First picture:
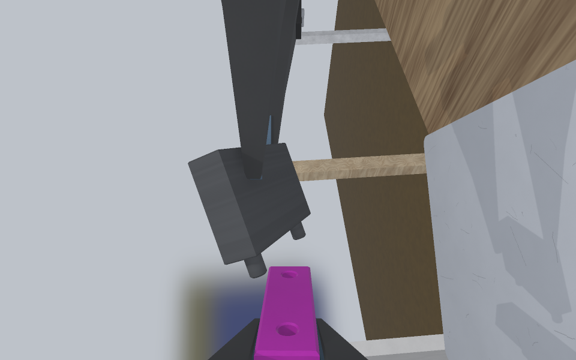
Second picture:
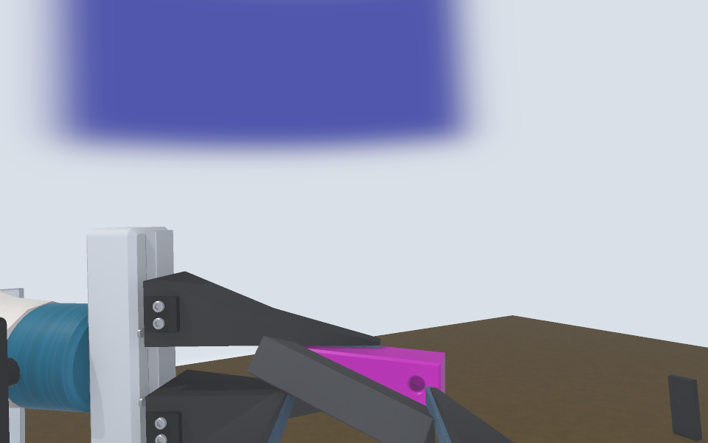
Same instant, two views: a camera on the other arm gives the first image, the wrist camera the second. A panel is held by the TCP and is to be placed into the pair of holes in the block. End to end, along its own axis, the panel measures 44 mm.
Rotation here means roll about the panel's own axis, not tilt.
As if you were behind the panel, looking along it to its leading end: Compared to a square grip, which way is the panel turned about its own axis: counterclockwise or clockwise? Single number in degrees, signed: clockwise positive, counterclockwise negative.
+24
